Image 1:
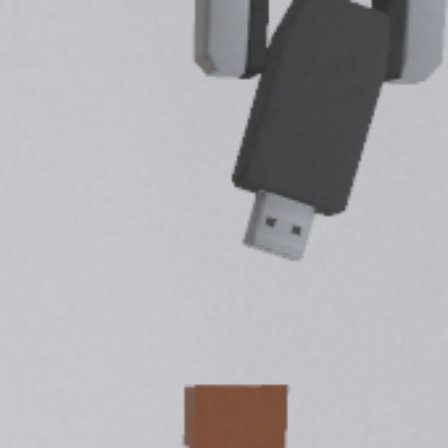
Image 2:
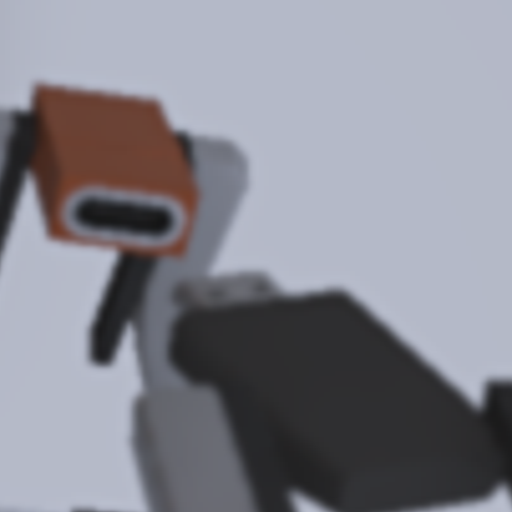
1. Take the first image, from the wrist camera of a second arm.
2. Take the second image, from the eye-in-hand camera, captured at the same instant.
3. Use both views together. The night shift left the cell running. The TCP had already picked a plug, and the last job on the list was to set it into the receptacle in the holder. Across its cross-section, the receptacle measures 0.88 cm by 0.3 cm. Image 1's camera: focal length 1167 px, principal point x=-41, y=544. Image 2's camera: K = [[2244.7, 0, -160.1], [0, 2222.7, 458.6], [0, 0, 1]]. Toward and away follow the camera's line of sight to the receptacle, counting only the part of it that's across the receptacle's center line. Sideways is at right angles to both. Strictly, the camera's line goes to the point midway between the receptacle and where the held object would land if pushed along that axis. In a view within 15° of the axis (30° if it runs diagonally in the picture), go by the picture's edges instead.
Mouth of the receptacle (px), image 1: x=235, y=385
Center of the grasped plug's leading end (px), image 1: x=271, y=252
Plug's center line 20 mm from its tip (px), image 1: x=316, y=97
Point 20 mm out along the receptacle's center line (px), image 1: x=240, y=226
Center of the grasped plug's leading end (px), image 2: x=218, y=287
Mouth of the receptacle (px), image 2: x=124, y=217
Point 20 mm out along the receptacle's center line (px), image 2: x=160, y=318
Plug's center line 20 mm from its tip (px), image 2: x=339, y=405
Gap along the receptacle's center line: 17.0 mm
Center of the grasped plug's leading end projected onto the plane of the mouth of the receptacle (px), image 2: x=183, y=203
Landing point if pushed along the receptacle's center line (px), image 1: x=267, y=385
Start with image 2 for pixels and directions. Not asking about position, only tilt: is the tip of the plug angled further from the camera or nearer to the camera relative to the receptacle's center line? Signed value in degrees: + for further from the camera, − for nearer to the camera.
-7.0
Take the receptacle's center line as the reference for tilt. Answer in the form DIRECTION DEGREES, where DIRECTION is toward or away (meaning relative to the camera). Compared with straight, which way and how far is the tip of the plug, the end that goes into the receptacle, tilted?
toward 7.0
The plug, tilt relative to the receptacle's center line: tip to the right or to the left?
Left
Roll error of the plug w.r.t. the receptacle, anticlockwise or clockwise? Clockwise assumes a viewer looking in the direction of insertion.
Anticlockwise
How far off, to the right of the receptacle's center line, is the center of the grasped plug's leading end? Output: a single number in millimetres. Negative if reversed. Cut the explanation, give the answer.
5.0
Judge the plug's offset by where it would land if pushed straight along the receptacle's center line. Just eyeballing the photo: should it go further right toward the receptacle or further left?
It should go further left.
